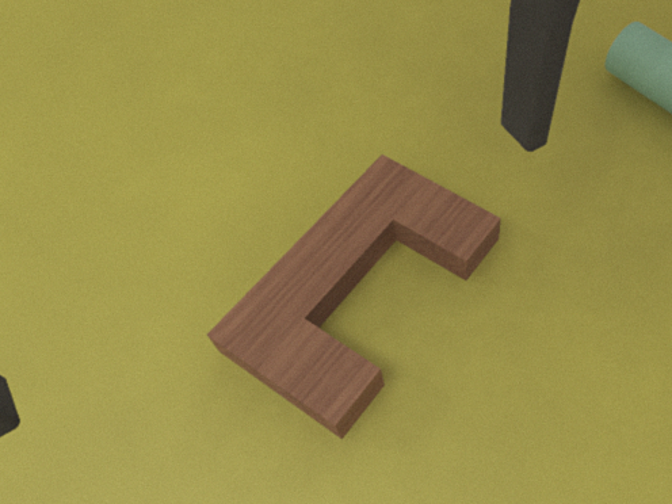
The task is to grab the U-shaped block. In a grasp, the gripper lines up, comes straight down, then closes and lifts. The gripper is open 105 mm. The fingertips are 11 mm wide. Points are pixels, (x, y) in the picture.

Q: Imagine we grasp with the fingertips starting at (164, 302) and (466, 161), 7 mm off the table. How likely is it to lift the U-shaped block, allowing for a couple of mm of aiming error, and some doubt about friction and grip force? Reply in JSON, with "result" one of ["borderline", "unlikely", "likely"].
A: {"result": "unlikely"}
